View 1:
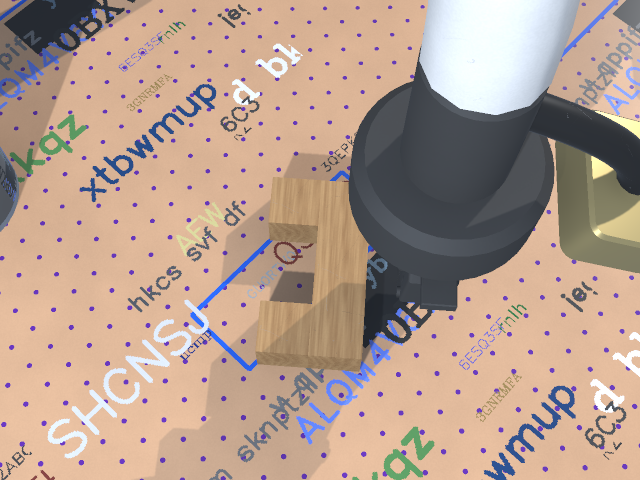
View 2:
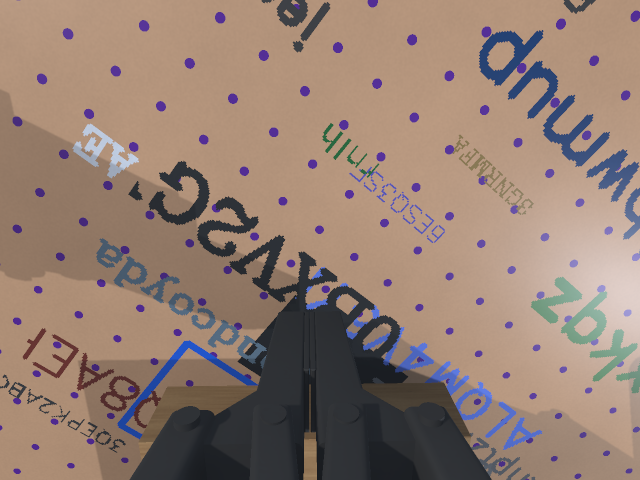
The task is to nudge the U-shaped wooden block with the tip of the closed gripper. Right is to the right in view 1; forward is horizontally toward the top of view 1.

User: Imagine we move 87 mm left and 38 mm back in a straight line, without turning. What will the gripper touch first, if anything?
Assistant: The U-shaped wooden block
